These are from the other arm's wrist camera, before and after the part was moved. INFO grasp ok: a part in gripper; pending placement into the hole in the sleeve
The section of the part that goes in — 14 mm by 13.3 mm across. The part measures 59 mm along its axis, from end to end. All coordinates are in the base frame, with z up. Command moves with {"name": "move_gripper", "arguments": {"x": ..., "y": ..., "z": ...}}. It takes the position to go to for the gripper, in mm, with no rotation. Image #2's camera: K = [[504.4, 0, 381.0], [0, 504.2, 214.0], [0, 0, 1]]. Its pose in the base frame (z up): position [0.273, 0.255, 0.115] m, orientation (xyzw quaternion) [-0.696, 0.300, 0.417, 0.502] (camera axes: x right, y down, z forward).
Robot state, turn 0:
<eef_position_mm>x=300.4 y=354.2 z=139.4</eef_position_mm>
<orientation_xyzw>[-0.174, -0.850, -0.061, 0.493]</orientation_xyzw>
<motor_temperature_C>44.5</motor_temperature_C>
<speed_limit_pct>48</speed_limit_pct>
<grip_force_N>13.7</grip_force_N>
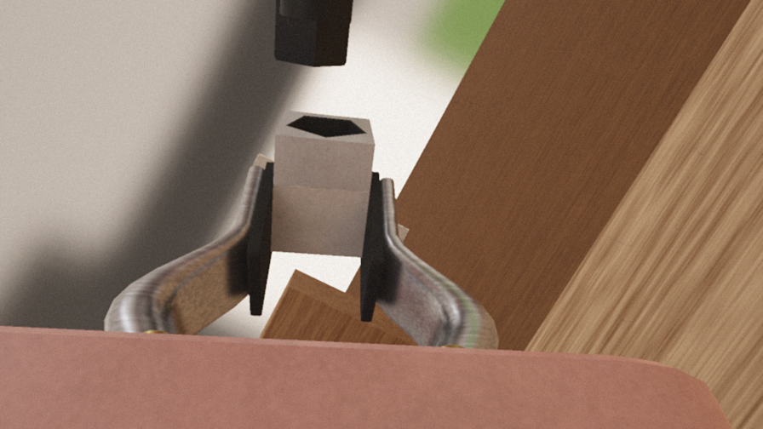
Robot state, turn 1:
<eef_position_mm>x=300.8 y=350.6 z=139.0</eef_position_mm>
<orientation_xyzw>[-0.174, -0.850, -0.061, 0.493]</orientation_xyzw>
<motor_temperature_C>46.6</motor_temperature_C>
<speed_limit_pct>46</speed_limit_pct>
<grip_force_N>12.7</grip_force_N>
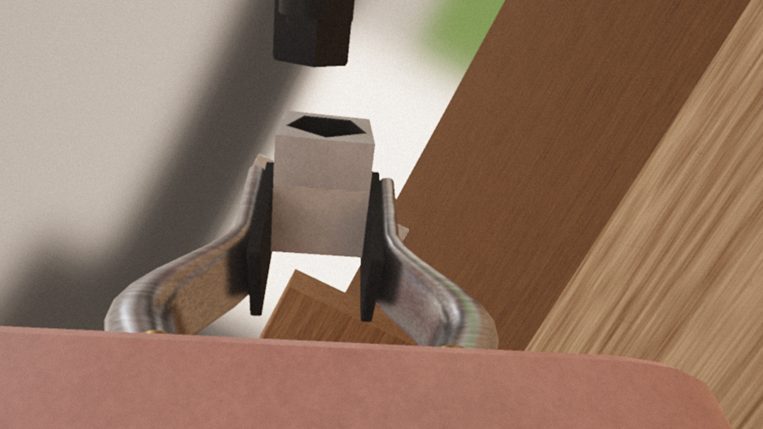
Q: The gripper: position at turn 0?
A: x=300.4 y=354.2 z=139.4

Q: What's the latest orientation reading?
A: [-0.174, -0.850, -0.061, 0.493]

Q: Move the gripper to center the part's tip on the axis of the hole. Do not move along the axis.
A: {"name": "move_gripper", "arguments": {"x": 302.2, "y": 348.8, "z": 134.8}}
